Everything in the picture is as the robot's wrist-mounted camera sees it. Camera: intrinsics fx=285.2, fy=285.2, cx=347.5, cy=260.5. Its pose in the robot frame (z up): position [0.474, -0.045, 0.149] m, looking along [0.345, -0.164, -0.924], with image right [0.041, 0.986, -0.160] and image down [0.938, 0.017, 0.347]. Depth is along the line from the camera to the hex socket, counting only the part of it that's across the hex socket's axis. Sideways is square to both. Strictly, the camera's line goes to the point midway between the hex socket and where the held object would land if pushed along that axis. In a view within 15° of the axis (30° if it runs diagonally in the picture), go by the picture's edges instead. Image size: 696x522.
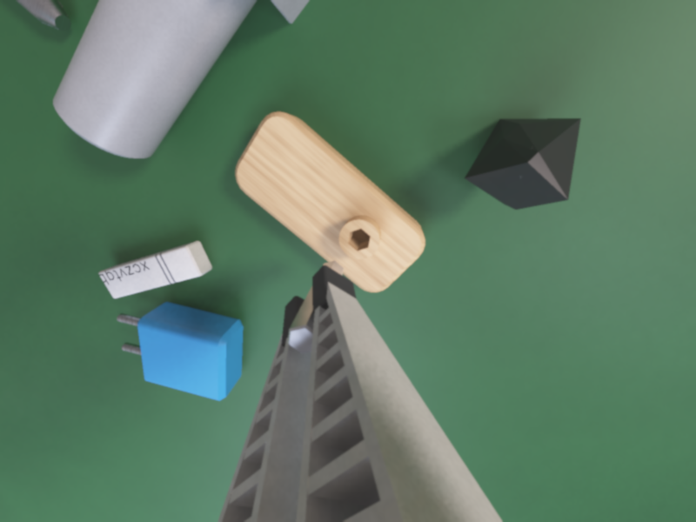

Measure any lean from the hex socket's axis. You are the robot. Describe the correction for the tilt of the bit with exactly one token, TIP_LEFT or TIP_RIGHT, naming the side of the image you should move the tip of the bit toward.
TIP_RIGHT

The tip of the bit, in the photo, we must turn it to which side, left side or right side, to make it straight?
right

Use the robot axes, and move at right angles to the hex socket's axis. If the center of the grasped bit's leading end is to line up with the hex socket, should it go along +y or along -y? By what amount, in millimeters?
9 mm +y

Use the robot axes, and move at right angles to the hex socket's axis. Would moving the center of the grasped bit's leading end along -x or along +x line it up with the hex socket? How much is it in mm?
10 mm -x

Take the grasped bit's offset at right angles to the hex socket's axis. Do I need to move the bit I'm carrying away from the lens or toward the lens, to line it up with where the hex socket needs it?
I need to move it toward the lens.

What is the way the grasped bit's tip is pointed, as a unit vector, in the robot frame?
[-0.02, -0.04, -1.00]

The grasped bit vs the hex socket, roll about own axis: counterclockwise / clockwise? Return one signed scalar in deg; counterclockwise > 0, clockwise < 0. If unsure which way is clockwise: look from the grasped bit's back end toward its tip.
-2

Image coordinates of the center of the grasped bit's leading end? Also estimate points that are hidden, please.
(333, 270)

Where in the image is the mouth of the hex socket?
(359, 239)

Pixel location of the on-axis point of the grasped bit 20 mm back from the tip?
(322, 296)

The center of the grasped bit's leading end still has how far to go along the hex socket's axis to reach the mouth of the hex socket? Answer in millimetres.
5 mm

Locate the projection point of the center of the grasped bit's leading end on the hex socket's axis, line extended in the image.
(357, 244)

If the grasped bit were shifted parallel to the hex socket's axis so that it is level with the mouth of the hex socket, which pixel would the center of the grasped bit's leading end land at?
(335, 265)

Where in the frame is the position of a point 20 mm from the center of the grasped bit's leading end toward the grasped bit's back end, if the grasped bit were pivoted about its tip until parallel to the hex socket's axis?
(319, 295)

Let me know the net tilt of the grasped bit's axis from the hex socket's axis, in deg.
3
